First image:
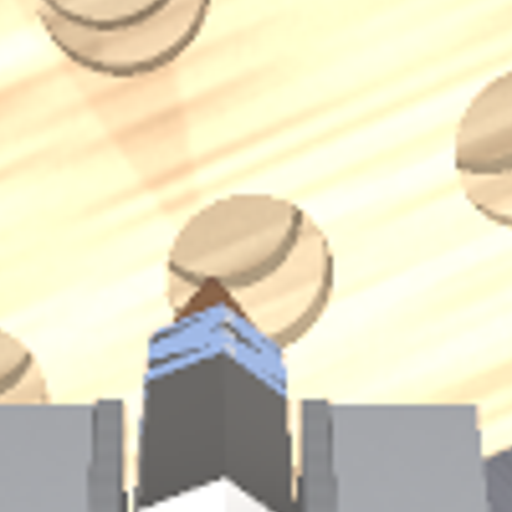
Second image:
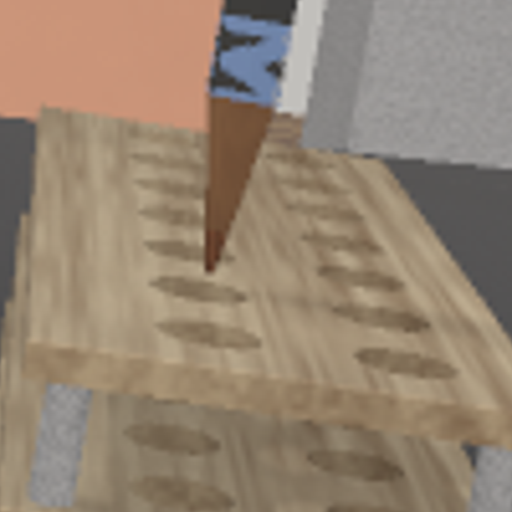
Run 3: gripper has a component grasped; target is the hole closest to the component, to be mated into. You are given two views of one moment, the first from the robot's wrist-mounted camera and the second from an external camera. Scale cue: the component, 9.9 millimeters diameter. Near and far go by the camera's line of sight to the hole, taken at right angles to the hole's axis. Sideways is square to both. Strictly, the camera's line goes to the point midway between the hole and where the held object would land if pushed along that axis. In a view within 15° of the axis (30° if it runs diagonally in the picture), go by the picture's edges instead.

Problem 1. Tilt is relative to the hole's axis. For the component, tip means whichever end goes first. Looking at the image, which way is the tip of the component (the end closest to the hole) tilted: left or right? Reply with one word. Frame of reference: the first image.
right

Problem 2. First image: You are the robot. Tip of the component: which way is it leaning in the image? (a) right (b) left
a
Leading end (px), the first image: [212, 283]
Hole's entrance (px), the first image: [249, 276]
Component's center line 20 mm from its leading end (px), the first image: [212, 370]
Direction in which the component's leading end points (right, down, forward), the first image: [0.00, -0.35, 0.94]
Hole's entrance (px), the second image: [199, 290]
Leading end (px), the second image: [209, 273]
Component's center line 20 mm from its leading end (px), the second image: [239, 111]
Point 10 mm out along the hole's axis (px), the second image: [213, 209]
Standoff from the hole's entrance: 1.6 mm
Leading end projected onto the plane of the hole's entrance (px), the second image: [207, 286]
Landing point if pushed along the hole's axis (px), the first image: [209, 277]

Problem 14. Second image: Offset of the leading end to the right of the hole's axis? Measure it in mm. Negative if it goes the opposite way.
0.9

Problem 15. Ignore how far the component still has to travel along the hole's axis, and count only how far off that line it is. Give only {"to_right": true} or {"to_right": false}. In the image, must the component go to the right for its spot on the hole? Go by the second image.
{"to_right": false}

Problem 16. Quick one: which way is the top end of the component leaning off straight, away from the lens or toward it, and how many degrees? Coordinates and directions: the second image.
Away from the lens, 6°

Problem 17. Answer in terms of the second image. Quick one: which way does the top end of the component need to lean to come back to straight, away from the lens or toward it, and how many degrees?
Toward the lens, 6°
